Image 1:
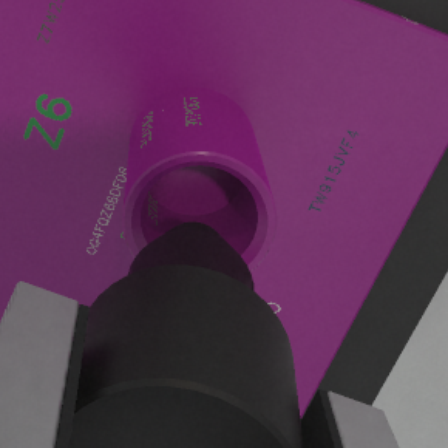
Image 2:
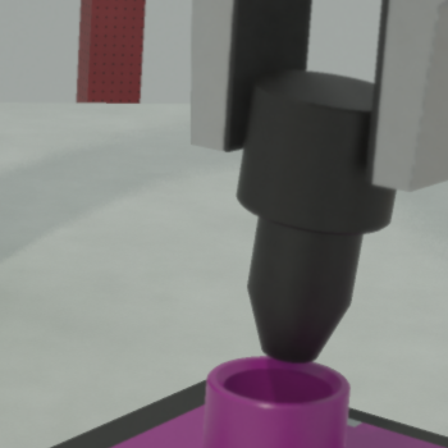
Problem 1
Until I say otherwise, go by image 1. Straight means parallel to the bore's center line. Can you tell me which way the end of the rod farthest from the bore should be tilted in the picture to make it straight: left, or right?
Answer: Right
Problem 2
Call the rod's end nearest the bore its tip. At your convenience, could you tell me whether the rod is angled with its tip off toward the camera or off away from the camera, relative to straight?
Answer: Away
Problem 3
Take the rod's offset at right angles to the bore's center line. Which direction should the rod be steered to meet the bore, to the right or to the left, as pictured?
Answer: It should be steered to the right.
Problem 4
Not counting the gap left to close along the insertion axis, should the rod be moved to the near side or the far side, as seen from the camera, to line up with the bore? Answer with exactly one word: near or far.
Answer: near
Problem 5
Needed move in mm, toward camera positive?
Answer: 2.0 mm
